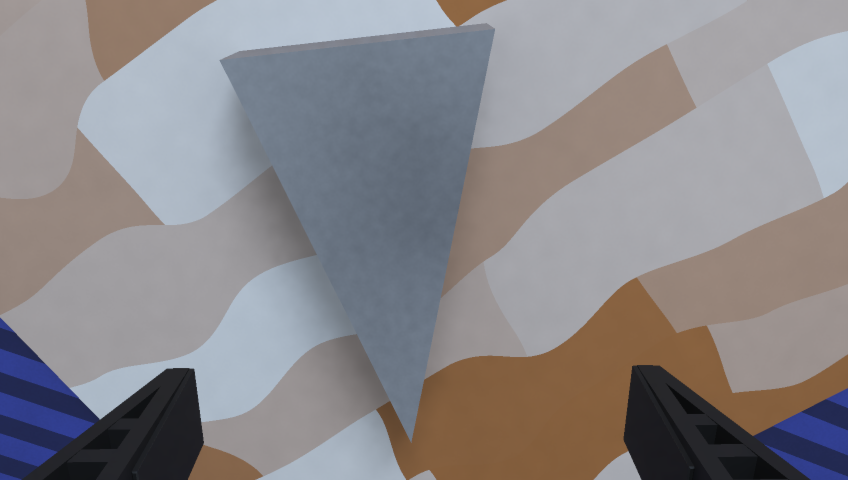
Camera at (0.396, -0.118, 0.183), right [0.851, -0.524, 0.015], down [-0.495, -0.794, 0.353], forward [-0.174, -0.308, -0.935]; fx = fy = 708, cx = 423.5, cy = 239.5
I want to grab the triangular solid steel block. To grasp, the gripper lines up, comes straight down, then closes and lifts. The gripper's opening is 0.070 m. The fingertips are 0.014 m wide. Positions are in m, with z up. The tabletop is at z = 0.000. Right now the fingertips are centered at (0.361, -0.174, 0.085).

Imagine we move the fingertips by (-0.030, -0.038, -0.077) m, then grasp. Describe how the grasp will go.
It swings in the fingers, since they grip too far from its center of mass.

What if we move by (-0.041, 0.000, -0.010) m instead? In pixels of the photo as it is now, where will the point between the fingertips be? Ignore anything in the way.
(227, 474)

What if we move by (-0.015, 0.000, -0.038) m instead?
(357, 335)
